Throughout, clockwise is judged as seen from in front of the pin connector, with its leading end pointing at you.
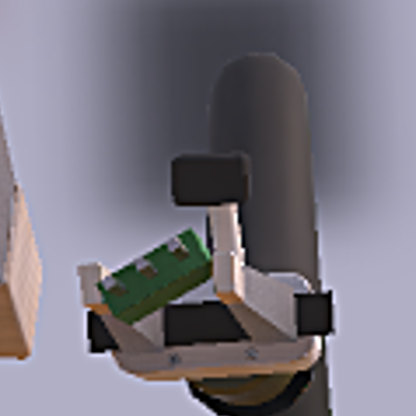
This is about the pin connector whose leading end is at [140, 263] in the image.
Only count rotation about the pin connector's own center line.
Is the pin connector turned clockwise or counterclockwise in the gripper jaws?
Counterclockwise
